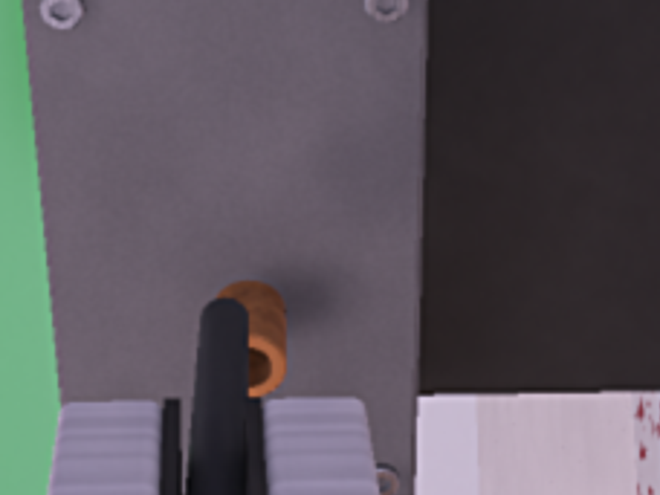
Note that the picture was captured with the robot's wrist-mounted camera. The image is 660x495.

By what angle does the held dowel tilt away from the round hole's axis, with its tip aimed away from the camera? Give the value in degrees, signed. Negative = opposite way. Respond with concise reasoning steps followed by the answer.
If it were straight, the held dowel would be seen about 33° from end-on
It's seen about 25° from end-on
Its back end leans 33 - 25 = 8° closer to the camera, so its tip points farther from the camera
=> +8
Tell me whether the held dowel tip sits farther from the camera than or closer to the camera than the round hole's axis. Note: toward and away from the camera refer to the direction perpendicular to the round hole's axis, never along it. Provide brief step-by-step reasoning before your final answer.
Tip at [224, 320], round hole at [248, 367]
Gap along the axis ≈ 10.5 mm
Pushed straight in, it lands at [226, 275]
Its miss has a component of 91.3 px closer to the camera
Scale that way ≈ 6.32 px/mm
Offset = 91.3 / 6.32 = 14.4 mm
=> closer
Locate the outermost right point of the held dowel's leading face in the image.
[249, 320]
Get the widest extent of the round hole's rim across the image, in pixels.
49 px
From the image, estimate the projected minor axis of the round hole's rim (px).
40 px
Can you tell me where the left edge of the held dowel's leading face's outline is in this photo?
[200, 319]
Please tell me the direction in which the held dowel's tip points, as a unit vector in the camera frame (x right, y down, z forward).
[0.01, -0.29, 0.96]
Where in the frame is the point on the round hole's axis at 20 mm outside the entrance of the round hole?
[246, 461]
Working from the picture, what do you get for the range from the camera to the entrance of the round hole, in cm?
21.6 cm
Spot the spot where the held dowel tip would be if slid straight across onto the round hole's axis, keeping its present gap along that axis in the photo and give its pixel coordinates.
[247, 414]
